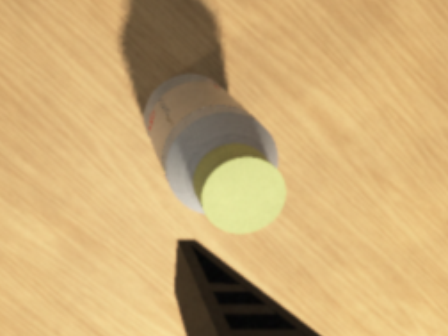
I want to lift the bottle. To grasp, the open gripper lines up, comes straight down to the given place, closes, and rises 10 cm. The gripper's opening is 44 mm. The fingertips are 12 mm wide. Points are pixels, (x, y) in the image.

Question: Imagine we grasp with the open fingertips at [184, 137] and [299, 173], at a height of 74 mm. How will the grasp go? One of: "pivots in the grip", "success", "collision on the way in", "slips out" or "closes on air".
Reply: success
